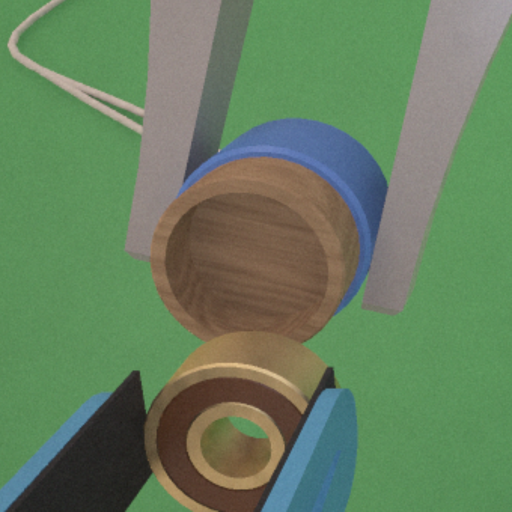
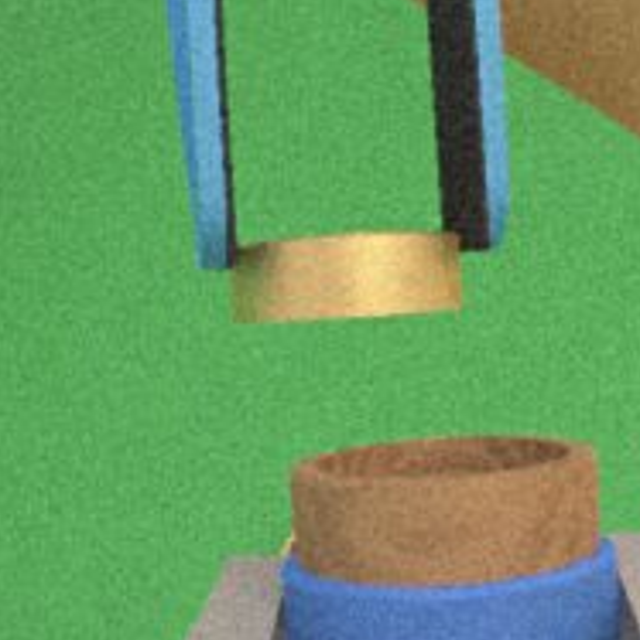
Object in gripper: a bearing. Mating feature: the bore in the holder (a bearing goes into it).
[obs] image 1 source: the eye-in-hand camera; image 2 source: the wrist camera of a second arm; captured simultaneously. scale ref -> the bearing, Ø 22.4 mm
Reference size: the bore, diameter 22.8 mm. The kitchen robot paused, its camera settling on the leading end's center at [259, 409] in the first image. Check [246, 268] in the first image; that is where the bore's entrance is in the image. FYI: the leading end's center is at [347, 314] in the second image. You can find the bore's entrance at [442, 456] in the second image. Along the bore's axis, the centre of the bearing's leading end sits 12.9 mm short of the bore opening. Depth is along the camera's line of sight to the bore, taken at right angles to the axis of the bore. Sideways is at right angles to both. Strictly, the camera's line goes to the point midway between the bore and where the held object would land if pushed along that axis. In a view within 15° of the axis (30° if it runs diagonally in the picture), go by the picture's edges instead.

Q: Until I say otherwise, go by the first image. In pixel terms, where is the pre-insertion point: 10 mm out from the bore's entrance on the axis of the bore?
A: [216, 304]
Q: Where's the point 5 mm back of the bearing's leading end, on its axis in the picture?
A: [243, 434]
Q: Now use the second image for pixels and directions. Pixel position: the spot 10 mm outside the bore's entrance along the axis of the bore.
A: [435, 343]
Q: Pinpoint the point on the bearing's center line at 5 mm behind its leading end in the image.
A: [344, 264]
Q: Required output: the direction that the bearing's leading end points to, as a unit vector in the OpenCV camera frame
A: [0.06, 0.98, 0.18]
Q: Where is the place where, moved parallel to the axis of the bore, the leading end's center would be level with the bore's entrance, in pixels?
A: [357, 444]
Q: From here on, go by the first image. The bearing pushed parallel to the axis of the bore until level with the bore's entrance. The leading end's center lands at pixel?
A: [292, 353]
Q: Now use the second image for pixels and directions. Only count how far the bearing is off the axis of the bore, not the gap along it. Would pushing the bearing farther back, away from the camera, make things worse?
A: Yes
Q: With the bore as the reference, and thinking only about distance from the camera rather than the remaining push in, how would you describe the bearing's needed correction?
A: Closer to the camera
